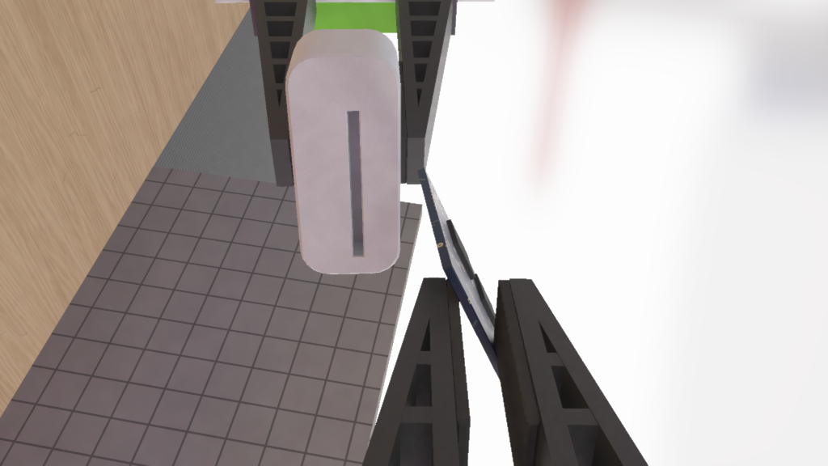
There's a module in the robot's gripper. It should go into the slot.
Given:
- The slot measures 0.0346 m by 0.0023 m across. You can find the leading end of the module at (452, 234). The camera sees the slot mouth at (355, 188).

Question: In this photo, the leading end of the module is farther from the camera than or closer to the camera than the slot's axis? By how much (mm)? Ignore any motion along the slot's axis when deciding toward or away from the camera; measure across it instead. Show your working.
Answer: Leading end at (452, 234), slot at (355, 188)
Gap along the axis ≈ 5.8 mm
Pushed straight in, it lands at (450, 219)
Its miss has a component of 38.3 px farther from the camera
Scale that way ≈ 4.03 px/mm
Offset = 38.3 / 4.03 = 9.5 mm
So: farther, 9.5 mm

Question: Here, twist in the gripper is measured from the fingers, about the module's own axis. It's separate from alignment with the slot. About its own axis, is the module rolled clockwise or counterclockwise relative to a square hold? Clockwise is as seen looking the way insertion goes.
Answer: counterclockwise

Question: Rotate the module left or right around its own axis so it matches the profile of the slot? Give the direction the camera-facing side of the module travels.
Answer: right

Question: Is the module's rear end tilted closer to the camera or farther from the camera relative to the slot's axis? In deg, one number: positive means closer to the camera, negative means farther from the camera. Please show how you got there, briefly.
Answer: Leading end at (452, 234)
30 mm back along its center line: (478, 320)
If it were straight, that would be at (469, 328)
The difference has a component of 6.4 px closer to the camera
At about 4.4 px/mm, that's 6.4 / 4.4 = 1.5 mm
Its rear end leans asin(1.5 / 30) = 3° that way, so its leading end points farther from the camera
So: 3

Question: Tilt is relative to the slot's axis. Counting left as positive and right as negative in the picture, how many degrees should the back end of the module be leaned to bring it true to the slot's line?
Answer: 3°

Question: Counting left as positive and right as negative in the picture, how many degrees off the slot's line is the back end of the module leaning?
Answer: -3°
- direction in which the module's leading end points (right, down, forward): [-0.10, -0.50, 0.86]
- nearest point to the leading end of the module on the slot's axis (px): (355, 202)
